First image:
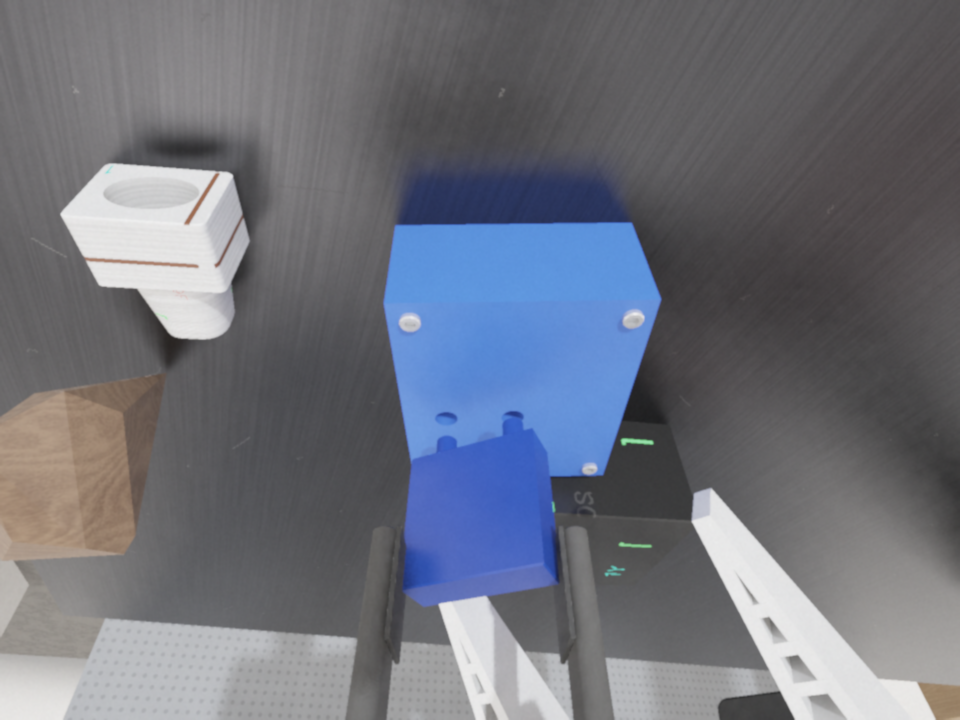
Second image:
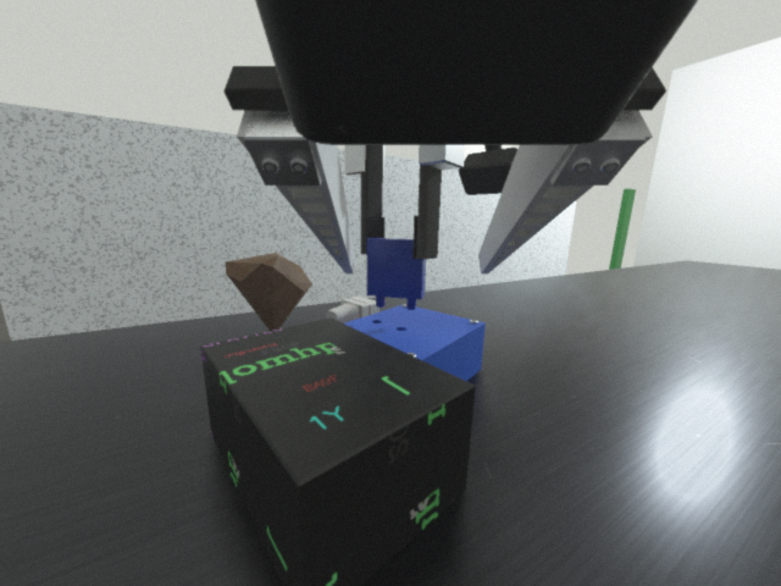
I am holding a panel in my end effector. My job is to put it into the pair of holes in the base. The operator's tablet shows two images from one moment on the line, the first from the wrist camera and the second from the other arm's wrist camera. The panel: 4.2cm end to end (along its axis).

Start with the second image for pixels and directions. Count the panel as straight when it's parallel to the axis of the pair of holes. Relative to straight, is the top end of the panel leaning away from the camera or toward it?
It leans 2.1 degrees away from the camera.
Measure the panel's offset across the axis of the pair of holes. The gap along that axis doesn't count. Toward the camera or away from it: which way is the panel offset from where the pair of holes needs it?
Away
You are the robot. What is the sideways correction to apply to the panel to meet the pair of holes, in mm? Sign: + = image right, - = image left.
-3.9 mm
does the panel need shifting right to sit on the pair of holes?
no
